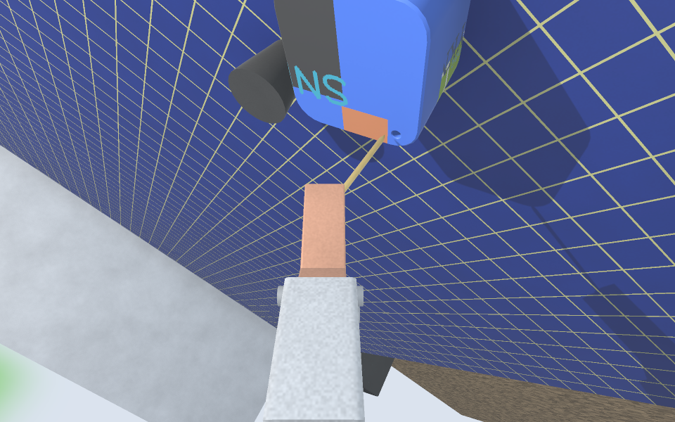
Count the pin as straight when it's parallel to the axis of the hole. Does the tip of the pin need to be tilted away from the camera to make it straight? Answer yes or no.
no
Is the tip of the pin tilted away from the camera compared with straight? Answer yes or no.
yes
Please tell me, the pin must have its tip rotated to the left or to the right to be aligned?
To the left.
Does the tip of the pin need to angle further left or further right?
Further left
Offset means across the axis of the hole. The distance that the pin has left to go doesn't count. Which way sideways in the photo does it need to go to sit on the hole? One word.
right
